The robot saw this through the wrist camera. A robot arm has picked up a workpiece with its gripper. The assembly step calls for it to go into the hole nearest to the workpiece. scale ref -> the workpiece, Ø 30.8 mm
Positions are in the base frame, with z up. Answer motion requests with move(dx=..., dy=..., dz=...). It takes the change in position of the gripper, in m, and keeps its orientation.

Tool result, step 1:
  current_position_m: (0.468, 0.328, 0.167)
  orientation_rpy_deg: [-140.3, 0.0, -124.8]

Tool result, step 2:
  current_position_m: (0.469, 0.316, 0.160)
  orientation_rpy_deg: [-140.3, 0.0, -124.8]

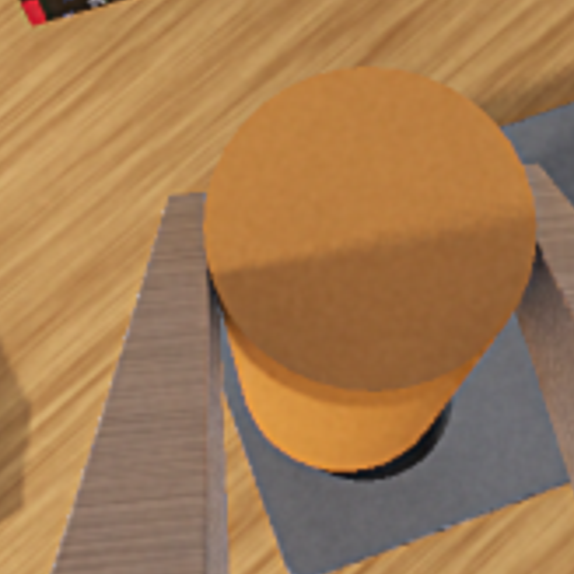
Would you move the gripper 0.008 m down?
move(dx=0.000, dy=0.000, dz=-0.008)
